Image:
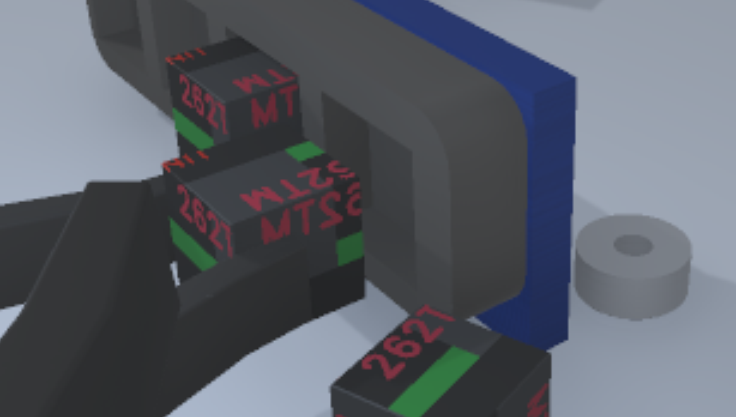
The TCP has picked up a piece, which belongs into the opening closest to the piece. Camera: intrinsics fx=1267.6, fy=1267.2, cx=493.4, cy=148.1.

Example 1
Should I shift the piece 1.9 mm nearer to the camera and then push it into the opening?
Yes. It's already straight, so go ahead.
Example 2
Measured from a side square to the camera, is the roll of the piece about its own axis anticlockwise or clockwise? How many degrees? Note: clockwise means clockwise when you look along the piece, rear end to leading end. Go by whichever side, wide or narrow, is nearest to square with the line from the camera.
35° clockwise
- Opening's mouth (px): (368, 189)
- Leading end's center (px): (325, 208)
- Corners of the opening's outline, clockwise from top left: (320, 90), (411, 151), (417, 291), (331, 222)
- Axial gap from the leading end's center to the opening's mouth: 10.6 mm
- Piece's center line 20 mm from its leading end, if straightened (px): (245, 239)
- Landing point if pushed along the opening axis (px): (365, 193)
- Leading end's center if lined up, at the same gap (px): (328, 205)
